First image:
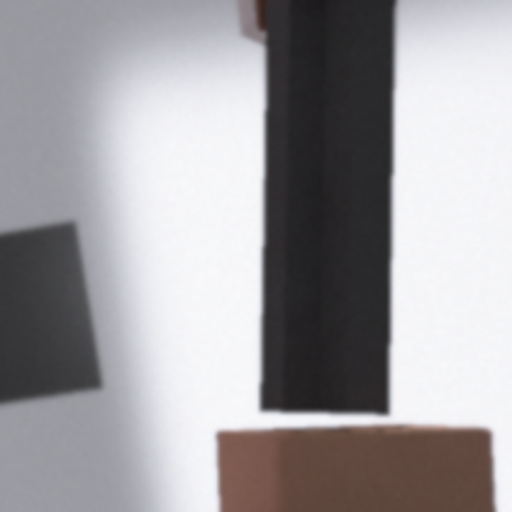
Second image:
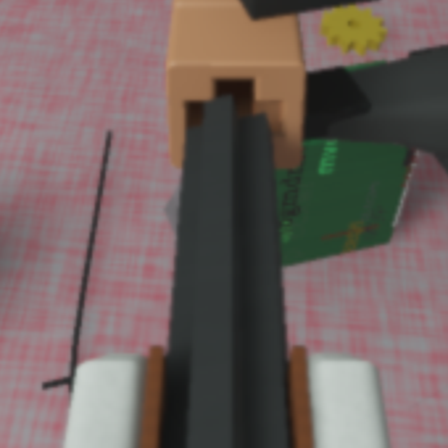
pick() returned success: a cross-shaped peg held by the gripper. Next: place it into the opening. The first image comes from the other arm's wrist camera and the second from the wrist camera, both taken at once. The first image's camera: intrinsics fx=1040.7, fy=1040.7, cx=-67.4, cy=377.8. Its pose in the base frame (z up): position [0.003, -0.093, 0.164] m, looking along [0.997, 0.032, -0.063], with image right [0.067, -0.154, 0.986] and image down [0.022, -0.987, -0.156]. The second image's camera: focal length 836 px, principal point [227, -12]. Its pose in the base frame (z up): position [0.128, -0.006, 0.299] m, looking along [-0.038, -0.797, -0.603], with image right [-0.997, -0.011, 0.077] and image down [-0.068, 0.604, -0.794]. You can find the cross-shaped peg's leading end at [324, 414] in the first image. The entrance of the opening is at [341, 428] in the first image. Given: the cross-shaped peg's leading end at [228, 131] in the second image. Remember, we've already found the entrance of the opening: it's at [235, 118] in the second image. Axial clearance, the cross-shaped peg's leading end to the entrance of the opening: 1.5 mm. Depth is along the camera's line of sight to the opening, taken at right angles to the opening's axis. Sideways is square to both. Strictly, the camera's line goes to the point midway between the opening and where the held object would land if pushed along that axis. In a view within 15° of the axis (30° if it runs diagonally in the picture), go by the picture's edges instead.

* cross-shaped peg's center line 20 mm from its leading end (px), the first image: [327, 233]
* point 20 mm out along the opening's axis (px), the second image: [236, 208]
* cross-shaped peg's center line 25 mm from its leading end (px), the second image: [228, 242]
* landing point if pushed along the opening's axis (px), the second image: [228, 125]
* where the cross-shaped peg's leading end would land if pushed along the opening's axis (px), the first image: [325, 428]

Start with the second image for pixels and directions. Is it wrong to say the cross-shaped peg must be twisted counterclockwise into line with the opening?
Yes

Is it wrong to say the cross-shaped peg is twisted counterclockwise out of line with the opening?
No

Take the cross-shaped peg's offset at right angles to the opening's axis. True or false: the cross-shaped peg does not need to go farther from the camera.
True

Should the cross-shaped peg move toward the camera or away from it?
toward

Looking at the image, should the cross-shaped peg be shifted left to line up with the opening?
No

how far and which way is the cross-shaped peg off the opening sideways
1.1 mm left

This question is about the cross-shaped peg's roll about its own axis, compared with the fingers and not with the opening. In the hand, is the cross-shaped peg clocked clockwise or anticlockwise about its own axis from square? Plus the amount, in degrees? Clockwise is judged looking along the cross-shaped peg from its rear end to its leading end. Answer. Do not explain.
15° anticlockwise

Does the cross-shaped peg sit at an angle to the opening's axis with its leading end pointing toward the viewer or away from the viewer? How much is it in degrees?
4° away

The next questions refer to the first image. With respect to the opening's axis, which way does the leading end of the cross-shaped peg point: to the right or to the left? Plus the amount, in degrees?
3° left

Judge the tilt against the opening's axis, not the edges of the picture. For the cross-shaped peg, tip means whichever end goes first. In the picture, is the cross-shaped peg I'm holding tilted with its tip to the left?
Yes
